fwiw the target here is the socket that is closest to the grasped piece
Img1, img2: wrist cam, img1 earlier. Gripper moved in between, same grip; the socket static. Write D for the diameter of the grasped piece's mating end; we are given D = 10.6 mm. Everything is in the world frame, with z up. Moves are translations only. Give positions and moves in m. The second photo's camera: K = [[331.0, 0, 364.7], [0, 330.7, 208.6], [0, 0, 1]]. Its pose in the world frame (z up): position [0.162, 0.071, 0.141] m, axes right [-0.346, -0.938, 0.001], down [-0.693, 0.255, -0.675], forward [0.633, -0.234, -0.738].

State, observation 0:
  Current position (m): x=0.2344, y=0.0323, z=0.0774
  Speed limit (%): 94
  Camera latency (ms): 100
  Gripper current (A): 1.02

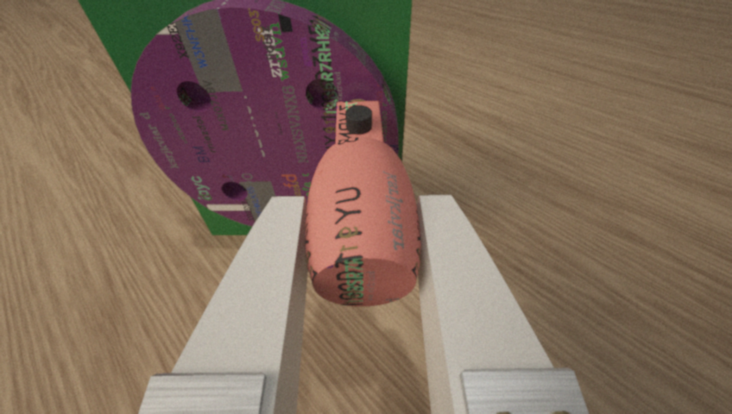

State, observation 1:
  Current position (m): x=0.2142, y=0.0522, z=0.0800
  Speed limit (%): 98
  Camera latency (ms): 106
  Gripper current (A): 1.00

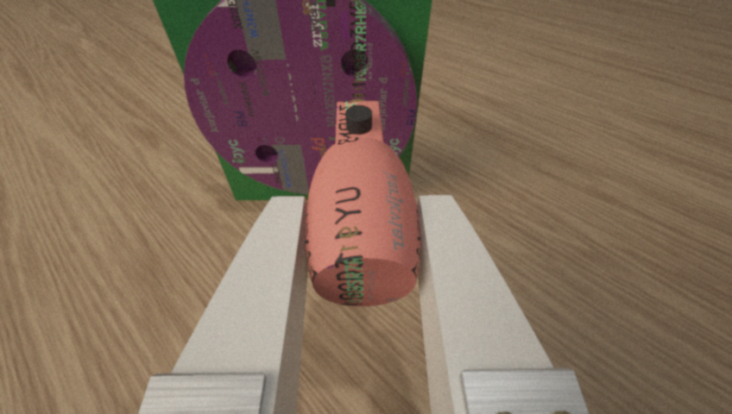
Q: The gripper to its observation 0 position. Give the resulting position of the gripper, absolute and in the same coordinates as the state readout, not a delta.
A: x=0.2344, y=0.0323, z=0.0774
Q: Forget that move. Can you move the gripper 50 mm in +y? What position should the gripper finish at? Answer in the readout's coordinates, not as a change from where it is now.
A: x=0.2142, y=0.1022, z=0.0800
